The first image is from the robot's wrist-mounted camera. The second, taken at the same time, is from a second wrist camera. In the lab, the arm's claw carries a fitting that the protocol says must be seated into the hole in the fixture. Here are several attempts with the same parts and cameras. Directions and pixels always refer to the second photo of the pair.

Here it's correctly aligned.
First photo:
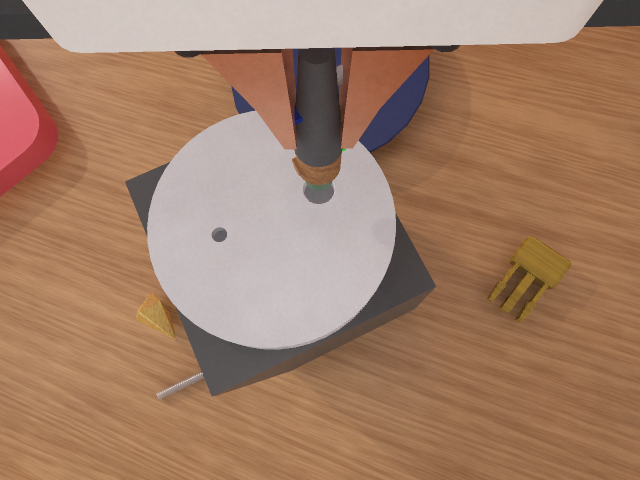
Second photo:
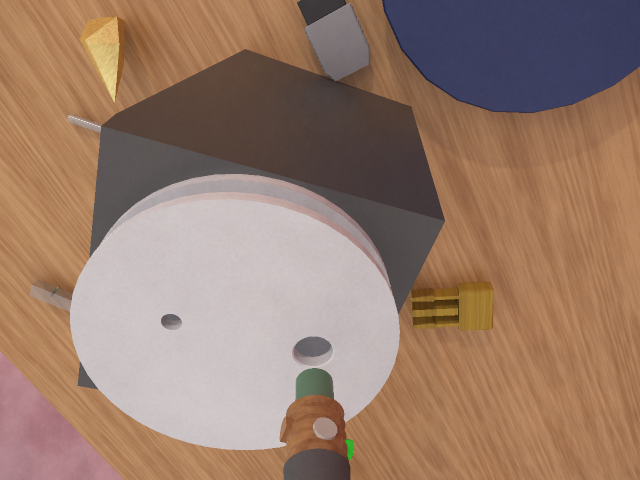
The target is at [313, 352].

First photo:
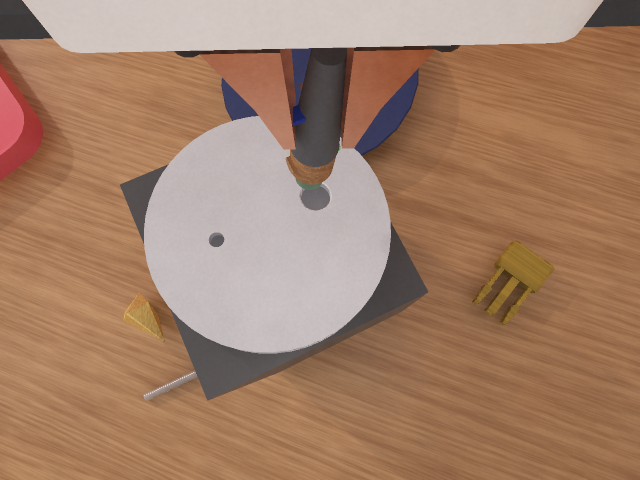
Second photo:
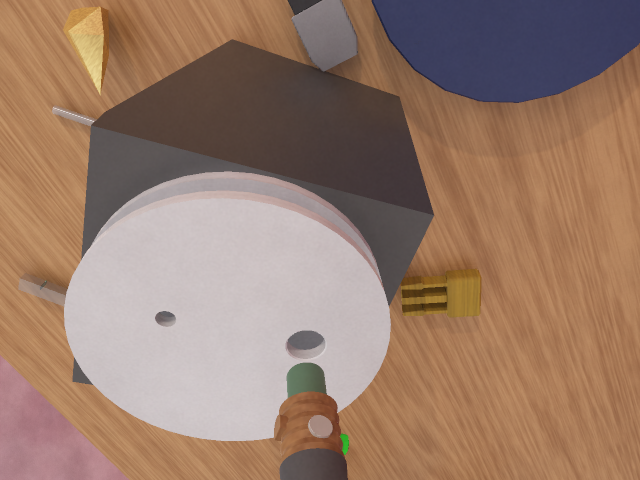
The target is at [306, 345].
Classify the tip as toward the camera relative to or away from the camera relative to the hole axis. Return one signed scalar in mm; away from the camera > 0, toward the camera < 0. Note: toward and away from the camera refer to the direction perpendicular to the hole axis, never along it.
-2.6
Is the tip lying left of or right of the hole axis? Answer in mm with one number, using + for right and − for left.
-0.5
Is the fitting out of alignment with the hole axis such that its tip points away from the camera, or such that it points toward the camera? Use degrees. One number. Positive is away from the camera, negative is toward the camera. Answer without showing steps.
-2

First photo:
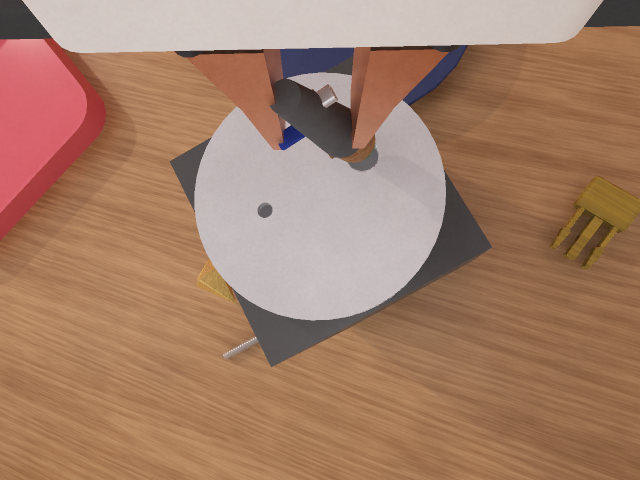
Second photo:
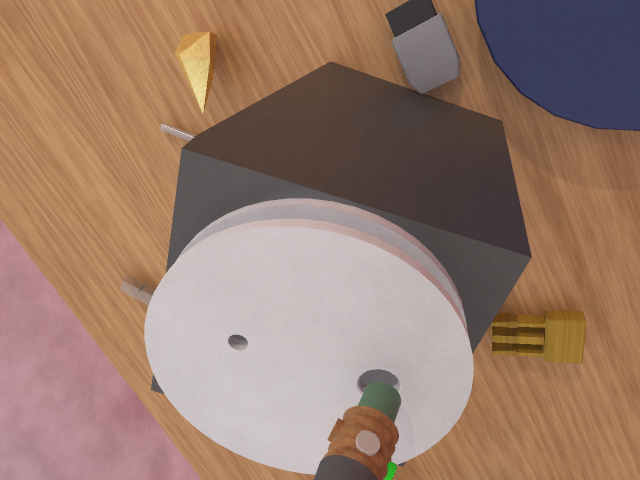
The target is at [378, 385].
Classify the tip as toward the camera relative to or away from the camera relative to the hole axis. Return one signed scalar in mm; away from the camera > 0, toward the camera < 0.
-1.2
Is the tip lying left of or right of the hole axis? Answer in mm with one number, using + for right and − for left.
1.1
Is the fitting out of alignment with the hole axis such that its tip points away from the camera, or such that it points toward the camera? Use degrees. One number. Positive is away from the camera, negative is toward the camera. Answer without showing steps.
1

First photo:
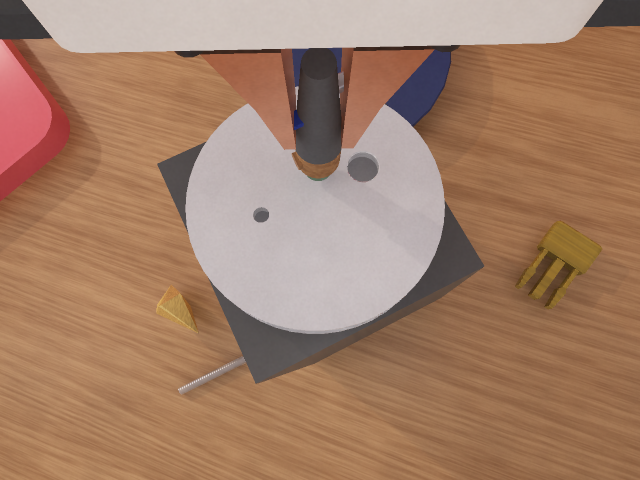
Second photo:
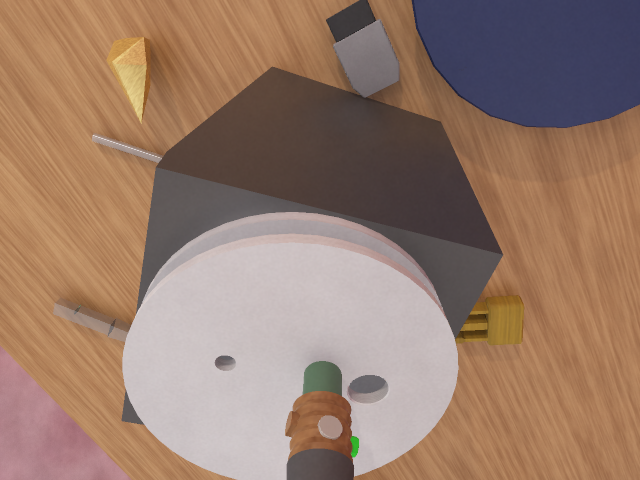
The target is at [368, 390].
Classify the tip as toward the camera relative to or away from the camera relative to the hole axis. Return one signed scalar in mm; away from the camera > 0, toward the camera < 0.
-9.4
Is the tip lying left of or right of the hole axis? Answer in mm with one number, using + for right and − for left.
-10.0
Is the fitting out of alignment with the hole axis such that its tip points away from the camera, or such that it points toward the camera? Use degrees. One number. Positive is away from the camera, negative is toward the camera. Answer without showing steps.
-4

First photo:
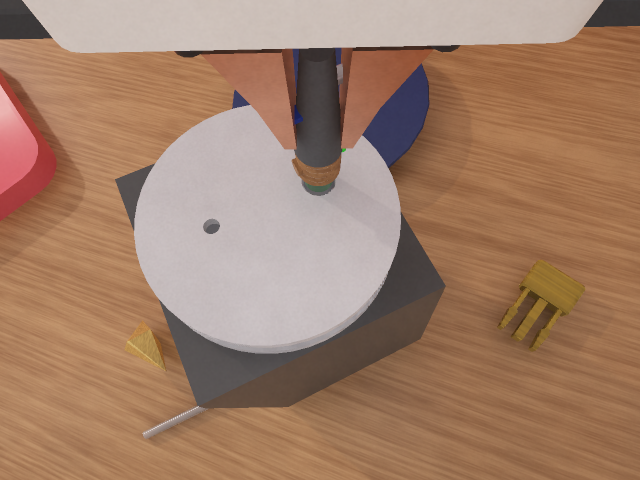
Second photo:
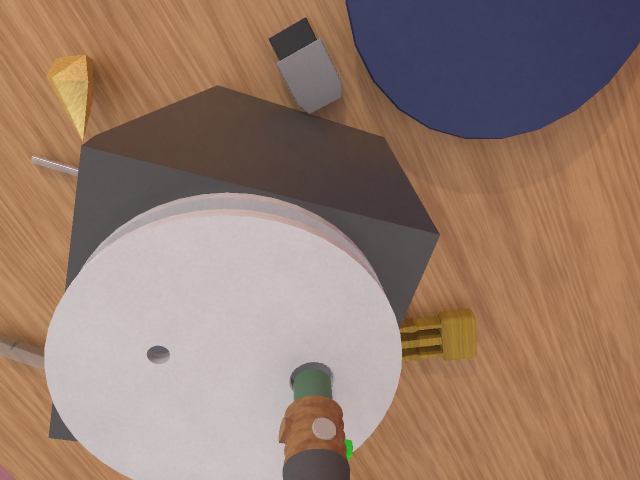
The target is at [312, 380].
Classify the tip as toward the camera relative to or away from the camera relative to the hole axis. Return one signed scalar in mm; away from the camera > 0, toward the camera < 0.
0.0
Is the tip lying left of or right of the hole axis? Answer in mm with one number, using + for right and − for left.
0.0
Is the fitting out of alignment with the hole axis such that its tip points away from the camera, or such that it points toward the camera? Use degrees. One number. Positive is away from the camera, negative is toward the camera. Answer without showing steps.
-4

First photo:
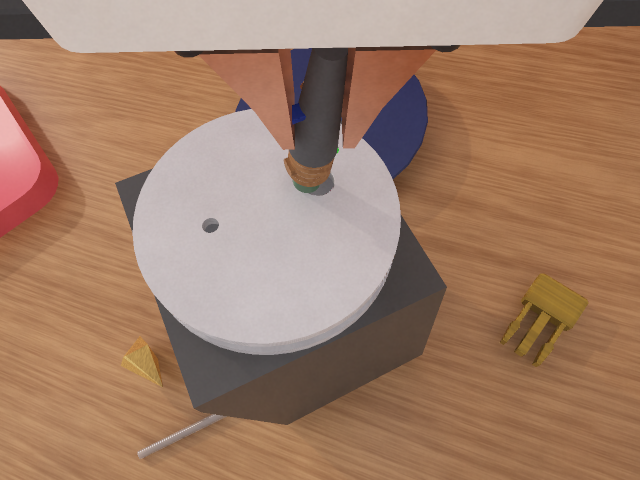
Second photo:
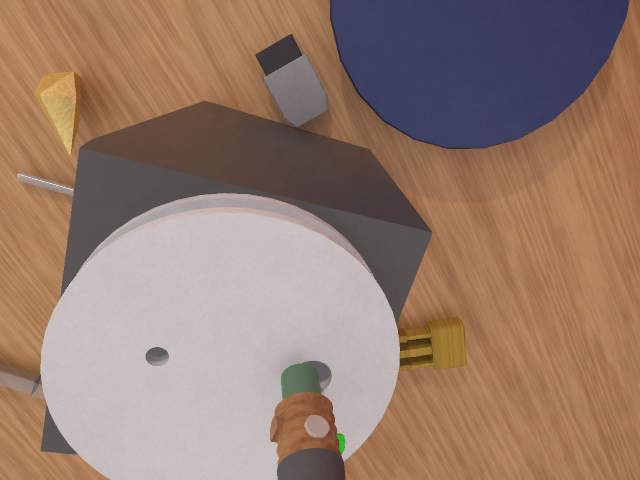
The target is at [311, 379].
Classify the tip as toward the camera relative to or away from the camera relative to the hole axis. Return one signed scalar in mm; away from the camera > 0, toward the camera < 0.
-2.4
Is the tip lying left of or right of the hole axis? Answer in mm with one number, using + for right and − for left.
-2.4
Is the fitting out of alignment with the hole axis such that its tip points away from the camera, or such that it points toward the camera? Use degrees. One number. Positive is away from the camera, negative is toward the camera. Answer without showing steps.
-11
